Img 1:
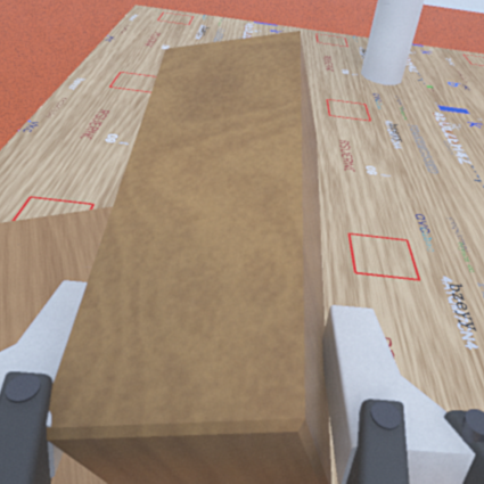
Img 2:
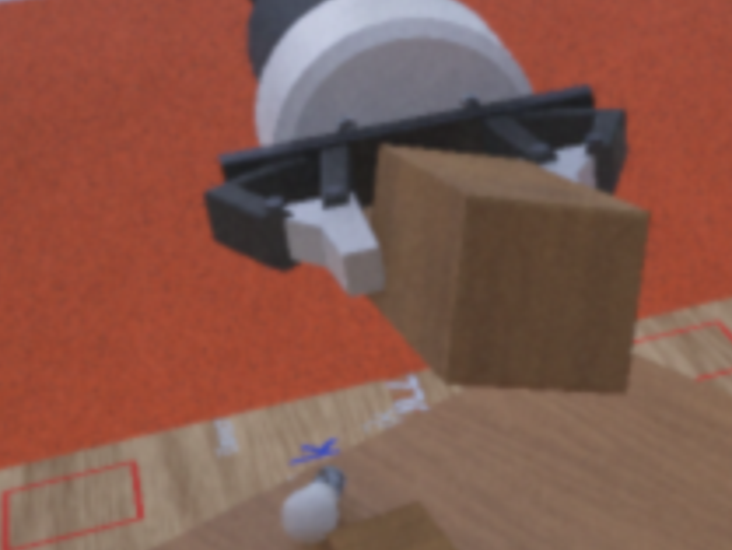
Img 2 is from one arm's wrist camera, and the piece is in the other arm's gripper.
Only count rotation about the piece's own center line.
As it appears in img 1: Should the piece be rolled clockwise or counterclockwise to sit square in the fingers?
clockwise
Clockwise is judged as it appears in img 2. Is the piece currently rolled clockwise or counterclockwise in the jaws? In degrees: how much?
clockwise, 17 degrees
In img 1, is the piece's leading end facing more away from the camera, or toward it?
away
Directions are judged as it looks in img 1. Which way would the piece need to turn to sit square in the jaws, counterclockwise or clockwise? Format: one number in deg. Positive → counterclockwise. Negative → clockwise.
-17
